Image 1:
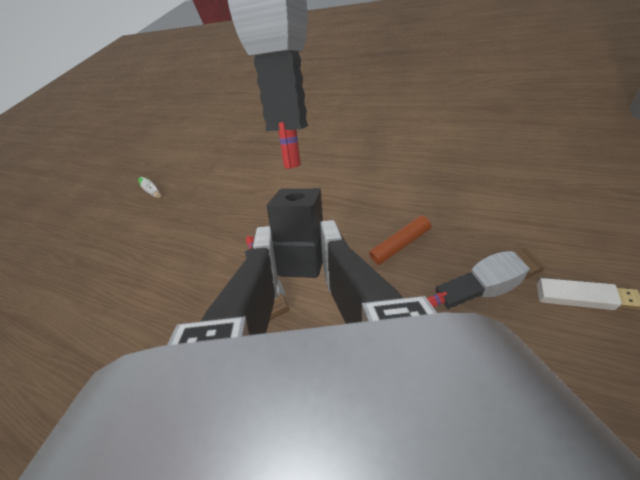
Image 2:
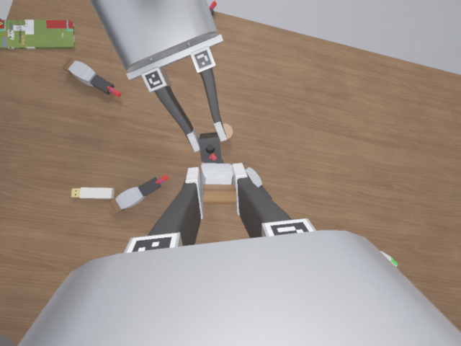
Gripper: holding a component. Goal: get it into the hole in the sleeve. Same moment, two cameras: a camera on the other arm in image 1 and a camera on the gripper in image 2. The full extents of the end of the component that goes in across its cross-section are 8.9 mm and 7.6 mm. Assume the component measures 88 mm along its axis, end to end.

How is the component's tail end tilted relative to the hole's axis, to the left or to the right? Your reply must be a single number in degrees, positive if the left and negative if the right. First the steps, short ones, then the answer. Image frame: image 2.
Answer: Tip at (212, 158)
50 mm back along its center line: (215, 176)
If it were straight, that would be at (213, 176)
The difference has a component of 2.3 px to the right
At about 1.4 px/mm, that's 2.3 / 1.4 = 1.6 mm
Its tail end leans asin(1.6 / 50) = 2° that way, so its tip points to the left
Answer: -2
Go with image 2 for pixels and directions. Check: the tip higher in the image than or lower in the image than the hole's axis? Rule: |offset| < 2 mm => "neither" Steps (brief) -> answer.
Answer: Tip at (212, 158), hole at (210, 149)
Gap along the axis ≈ 12.0 mm
Pushed straight in, it lands at (212, 155)
Its miss has a component of 6.2 px toward the bottom of the picture
Scale that way ≈ 1.01 px/mm
Offset = 6.2 / 1.01 = 6.1 mm
Answer: lower
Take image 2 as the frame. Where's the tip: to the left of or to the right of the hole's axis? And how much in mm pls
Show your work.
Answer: Tip at (212, 158), hole at (210, 149)
Gap along the axis ≈ 12.0 mm
Pushed straight in, it lands at (212, 155)
Its miss has a component of 2.0 px to the right
Scale that way ≈ 1.03 px/mm
Offset = 2.0 / 1.03 = 1.9 mm
Answer: 1.9 mm right
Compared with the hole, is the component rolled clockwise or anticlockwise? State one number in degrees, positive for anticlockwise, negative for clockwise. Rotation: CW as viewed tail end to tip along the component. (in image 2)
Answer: -9
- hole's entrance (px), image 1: (295, 196)
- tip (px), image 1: (292, 165)
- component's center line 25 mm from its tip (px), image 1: (283, 104)
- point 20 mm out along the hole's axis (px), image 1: (289, 150)
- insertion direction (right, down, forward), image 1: [0.07, 0.88, 0.46]
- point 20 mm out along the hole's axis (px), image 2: (210, 154)
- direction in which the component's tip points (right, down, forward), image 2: [-0.12, -0.31, 0.94]
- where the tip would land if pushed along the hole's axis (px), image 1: (295, 191)
